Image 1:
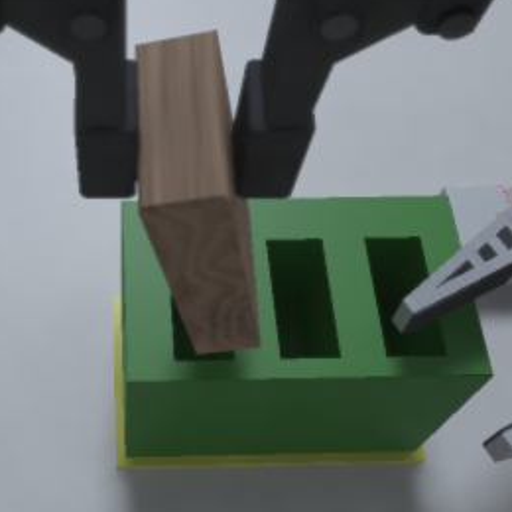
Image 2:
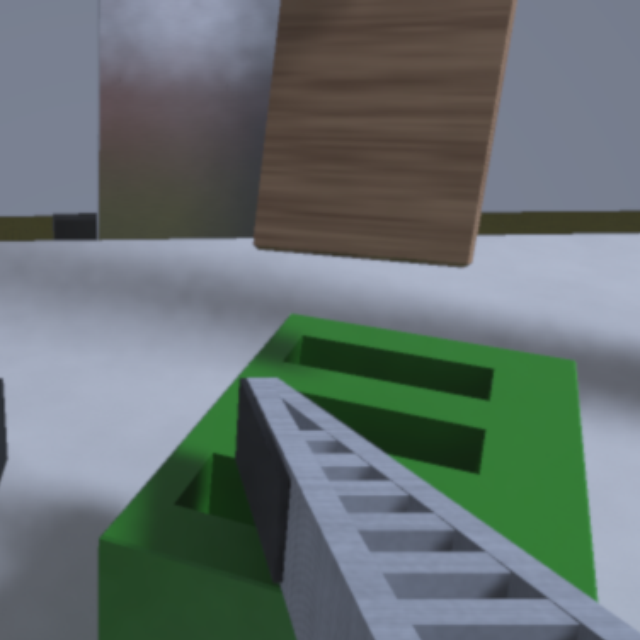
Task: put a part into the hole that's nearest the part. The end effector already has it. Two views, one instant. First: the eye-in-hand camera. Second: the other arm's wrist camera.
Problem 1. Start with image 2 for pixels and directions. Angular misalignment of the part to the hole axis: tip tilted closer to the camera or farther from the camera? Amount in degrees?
closer, 14°

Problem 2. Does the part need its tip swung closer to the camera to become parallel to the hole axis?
no

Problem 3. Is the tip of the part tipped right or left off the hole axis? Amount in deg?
right, 1°

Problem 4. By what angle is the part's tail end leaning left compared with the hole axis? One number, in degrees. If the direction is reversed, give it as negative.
1

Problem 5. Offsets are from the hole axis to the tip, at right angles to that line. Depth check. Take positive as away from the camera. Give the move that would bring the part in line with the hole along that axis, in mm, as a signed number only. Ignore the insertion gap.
+2.8
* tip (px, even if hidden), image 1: (224, 283)
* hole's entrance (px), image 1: (199, 298)
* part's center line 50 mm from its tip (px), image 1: (192, 164)
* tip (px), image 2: (361, 258)
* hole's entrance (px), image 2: (388, 365)
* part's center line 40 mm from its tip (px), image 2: (395, 19)
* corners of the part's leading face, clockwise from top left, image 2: (257, 250), (277, 250), (466, 267), (461, 268)
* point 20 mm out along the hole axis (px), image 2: (406, 263)
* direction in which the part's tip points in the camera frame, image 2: [-0.08, 0.97, 0.21]
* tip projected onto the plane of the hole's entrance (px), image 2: (344, 364)
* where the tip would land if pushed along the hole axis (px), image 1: (215, 322)
